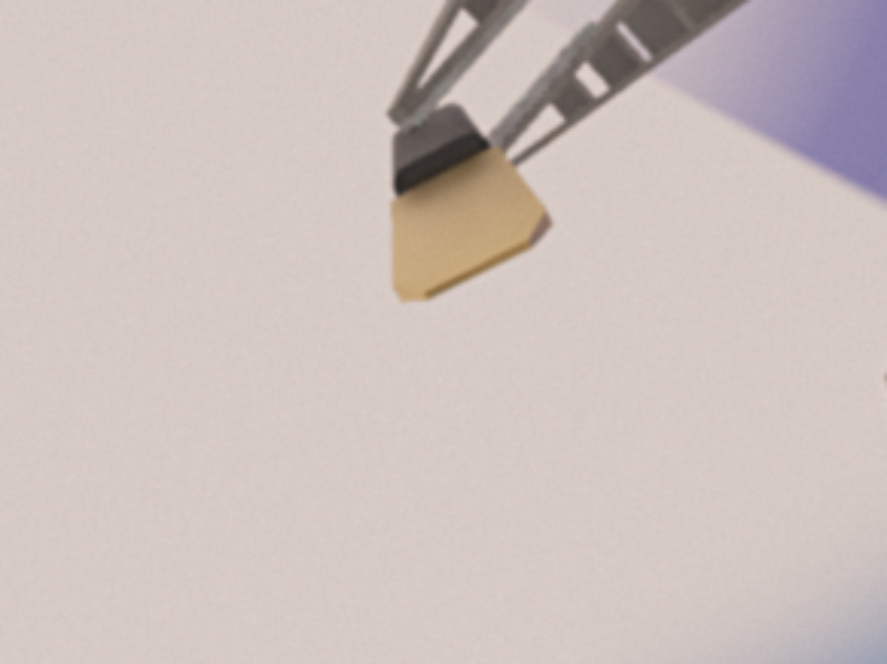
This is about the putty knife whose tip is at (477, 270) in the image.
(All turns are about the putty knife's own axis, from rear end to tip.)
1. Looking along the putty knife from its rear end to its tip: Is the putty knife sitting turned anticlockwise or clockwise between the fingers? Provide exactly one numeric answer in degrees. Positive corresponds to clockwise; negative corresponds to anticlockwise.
-18

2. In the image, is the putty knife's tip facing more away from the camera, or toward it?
toward

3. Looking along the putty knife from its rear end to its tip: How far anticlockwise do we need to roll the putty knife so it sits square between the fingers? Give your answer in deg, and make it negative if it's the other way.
-18

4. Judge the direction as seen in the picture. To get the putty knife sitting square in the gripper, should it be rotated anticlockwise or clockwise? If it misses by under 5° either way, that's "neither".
anticlockwise
